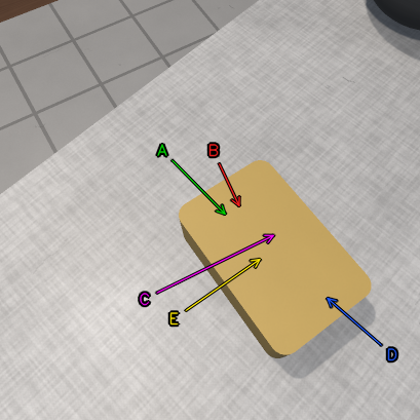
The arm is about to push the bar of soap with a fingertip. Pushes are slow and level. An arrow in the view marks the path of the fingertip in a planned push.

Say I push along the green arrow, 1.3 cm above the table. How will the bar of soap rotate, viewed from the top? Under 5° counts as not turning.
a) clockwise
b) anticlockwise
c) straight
c
